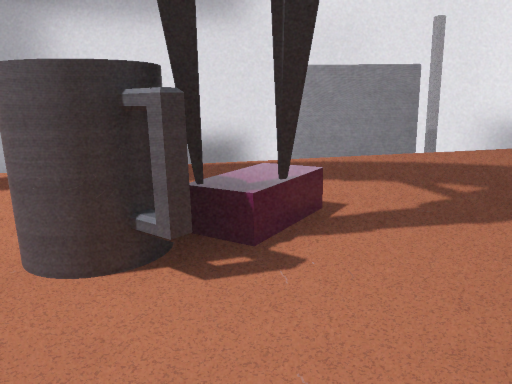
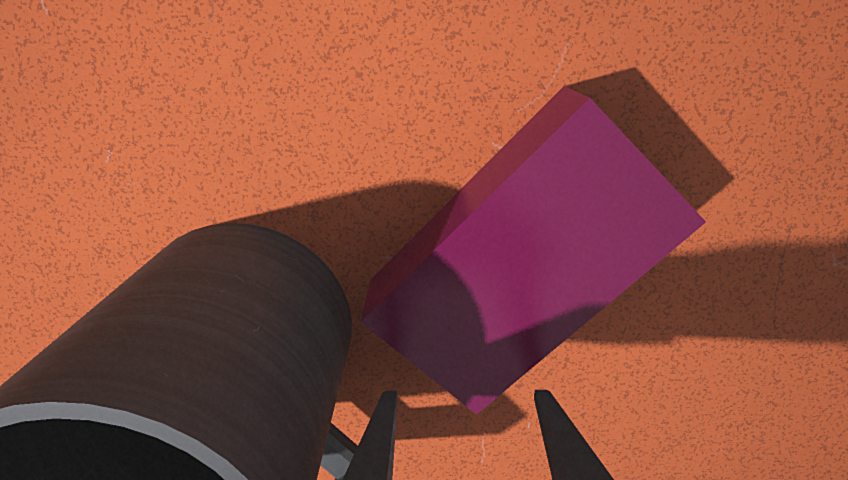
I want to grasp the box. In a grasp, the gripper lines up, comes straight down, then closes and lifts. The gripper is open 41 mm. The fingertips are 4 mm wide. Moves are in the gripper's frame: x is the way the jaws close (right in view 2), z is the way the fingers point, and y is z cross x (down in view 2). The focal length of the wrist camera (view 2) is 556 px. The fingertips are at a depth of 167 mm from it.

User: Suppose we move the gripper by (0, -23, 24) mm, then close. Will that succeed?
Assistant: No
